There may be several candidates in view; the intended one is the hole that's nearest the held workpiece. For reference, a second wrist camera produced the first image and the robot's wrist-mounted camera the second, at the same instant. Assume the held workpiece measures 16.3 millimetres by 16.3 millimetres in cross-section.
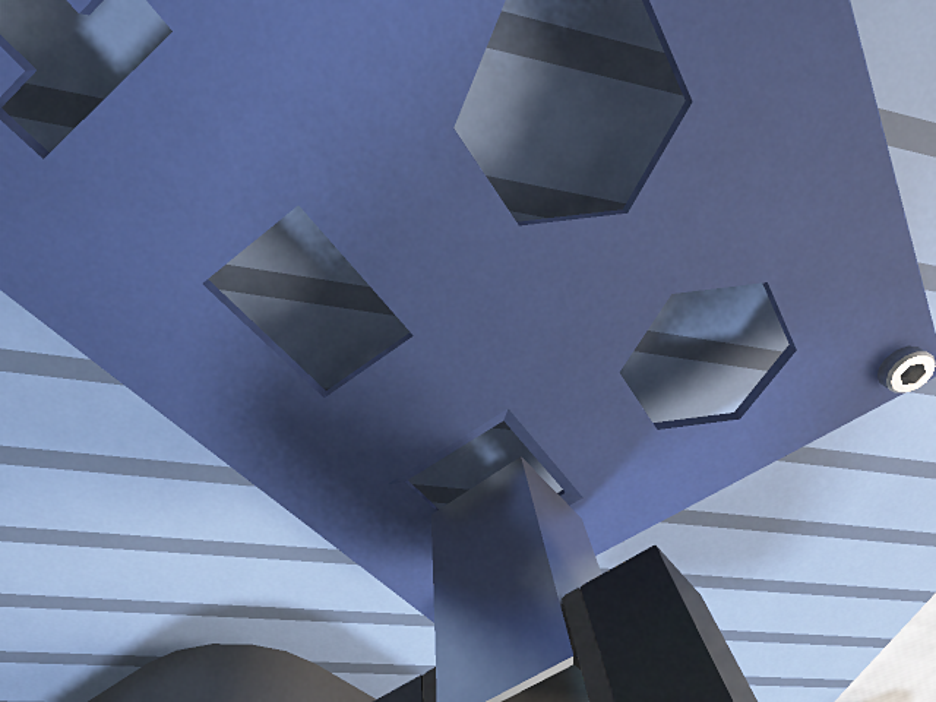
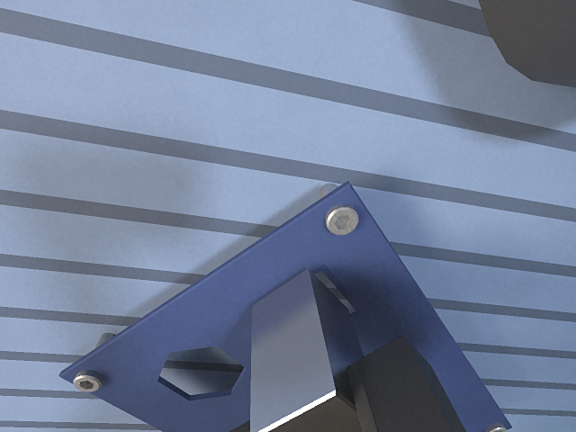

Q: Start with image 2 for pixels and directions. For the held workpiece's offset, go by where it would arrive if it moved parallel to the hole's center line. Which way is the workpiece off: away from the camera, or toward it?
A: toward
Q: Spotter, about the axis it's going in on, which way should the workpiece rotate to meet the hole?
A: Clockwise
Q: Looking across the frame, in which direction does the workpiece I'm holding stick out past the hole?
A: To the left.
